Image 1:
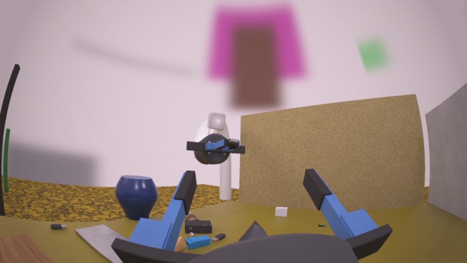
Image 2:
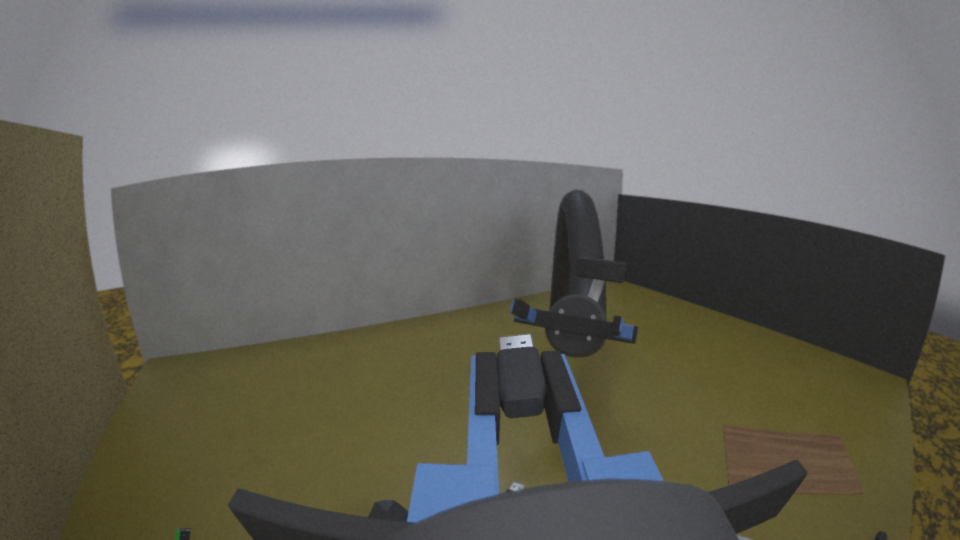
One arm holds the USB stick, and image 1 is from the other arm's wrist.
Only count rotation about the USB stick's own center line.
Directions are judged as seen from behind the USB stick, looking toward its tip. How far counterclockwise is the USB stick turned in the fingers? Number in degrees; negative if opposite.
7

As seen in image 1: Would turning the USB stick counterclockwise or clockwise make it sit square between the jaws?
Counterclockwise

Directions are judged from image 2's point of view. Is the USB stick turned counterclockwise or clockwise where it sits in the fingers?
Counterclockwise

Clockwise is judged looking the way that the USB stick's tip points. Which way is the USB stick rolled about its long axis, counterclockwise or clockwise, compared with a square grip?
Counterclockwise

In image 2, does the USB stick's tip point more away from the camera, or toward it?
Away
